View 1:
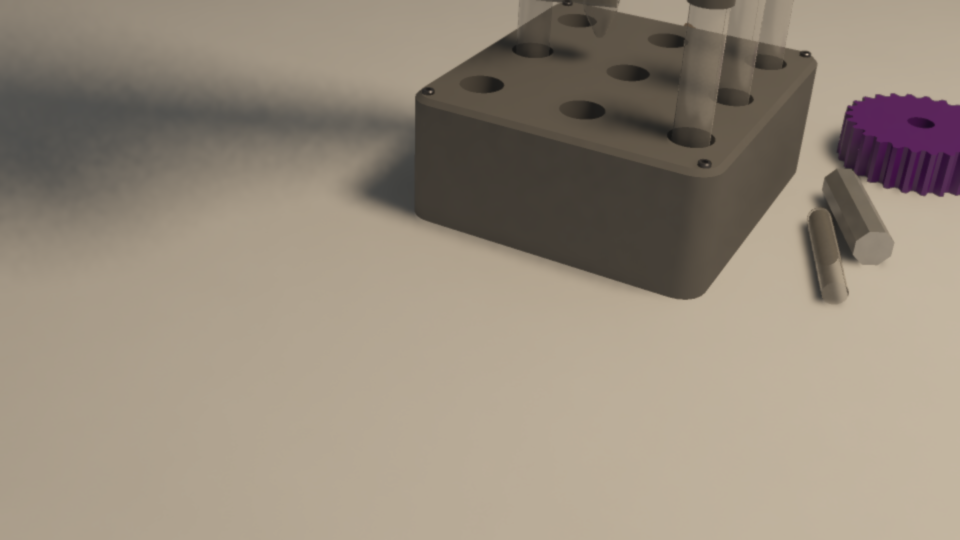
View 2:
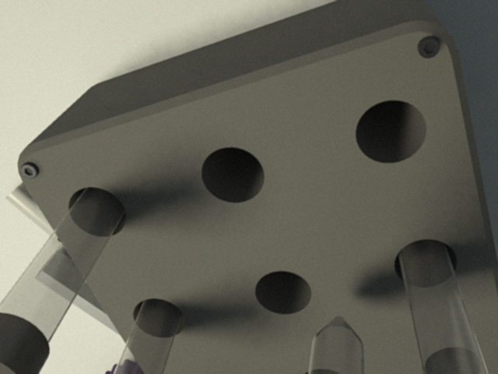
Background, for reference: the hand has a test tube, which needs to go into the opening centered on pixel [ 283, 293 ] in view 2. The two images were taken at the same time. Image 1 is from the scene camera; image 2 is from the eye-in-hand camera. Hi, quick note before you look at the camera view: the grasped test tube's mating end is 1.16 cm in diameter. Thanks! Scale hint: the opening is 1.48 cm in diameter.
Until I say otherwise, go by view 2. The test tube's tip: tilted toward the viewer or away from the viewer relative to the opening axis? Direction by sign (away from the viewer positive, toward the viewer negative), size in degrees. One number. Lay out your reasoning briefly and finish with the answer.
Tip at [339, 320]
10 mm back along its center line: [337, 346]
If it were straight, that would be at [340, 352]
The difference has a component of 5.1 px toward the viewer
At about 3.15 px/mm, that's 5.1 / 3.15 = 1.6 mm
Its back end leans asin(1.6 / 10) = 9° that way, so its tip points away from the viewer
Answer: 9
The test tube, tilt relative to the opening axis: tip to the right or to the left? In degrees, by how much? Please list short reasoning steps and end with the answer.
Tip at [339, 320]
10 mm back along its center line: [337, 346]
If it were straight, that would be at [340, 352]
The difference has a component of 2.9 px to the left
At about 4.46 px/mm, that's 2.9 / 4.46 = 0.7 mm
Its back end leans asin(0.7 / 10) = 4° that way, so its tip points to the right
Answer: Right, 4°
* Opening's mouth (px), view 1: [628, 72]
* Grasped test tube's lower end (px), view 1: [599, 35]
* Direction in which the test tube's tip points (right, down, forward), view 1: [0.04, 0.75, 0.66]
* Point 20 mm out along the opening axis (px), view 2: [277, 352]
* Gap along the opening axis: 9.0 mm
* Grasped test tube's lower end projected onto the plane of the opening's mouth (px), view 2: [338, 295]
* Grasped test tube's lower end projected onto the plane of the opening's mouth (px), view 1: [597, 60]
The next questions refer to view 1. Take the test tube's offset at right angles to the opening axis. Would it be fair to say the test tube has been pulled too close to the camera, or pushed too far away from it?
pushed
